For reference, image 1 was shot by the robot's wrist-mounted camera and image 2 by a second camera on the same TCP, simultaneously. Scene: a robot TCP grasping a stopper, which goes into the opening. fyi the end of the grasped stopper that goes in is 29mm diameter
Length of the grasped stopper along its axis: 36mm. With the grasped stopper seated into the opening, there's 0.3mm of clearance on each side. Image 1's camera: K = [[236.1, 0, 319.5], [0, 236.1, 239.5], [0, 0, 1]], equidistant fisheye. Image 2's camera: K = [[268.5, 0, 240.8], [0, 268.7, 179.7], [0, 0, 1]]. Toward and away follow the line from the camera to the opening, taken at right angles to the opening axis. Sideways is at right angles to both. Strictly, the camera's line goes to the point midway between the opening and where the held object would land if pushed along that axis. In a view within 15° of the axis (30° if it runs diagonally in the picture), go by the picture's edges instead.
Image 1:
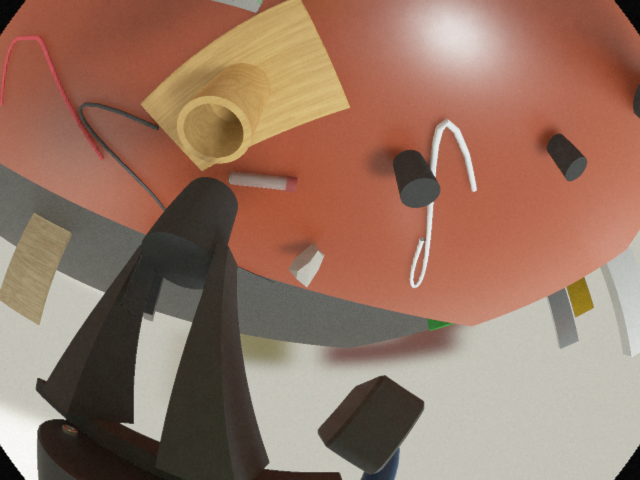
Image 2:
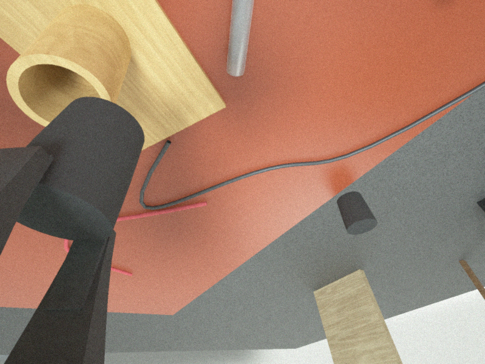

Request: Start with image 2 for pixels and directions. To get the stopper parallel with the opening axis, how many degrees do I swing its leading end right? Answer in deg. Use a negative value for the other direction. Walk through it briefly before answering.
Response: Leading end at x=107, y=128
30 mm back along its center line: x=64, y=197
If it were straight, that would be at x=84, y=196
The difference has a component of 16.9 px left
At about 4.04 px/mm, that's 16.9 / 4.04 = 4.2 mm
Its rear end leans asin(4.2 / 30) = 8° that way, so its leading end points right
Final answer: -8
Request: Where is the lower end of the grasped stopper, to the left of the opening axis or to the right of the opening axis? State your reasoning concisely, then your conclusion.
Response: Leading end at x=107, y=128, opening at x=63, y=99
Gap along the axis ≈ 22.7 mm
Pushed straight in, it lands at x=118, y=93
Its miss has a component of 48.5 px right
Scale that way ≈ 2.91 px/mm
Offset = 48.5 / 2.91 = 16.7 mm
Final answer: Right
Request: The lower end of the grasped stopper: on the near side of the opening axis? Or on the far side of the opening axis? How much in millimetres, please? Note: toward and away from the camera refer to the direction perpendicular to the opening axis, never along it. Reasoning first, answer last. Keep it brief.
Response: Image 2: leading end at x=107, y=128, opening at x=63, y=99
Image 1: leading end at x=210, y=202, opening at x=212, y=132
Let g be the gap along the axis, d the offset away from image 2's camera, and s the offset to the right in image 2
s ≈ 16.7 mm
In image 2 it looks 2.0 mm out along the axis: 0.64 g + 0.76 d - 0.07 s = 2.0
In image 1 it looks 15.2 mm across the axis (right is positive): -1.0 d + 0.01 s = 15.2
Solving: g = 22.8 mm, d = -15.0 mm
Final answer: Near side, 15.0 mm
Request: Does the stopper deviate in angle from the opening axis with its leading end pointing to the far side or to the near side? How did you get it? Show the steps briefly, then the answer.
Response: If it were straight, the stopper would be seen about 42° from end-on
It's seen about 50° from end-on
Its rear end leans 50 - 42 = 8° to the far side, so its leading end points to the near side
Final answer: Near side
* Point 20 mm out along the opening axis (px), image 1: x=196, y=159
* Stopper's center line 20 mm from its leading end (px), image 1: x=193, y=232
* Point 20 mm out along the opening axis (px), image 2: x=45, y=131
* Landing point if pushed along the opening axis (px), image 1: x=223, y=169
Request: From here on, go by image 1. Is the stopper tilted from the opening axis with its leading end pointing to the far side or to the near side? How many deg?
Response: Far side, 9°
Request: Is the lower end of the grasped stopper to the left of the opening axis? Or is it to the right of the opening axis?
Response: Right
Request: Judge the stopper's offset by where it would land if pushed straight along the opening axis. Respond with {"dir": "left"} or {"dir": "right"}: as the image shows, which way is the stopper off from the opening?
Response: {"dir": "right"}
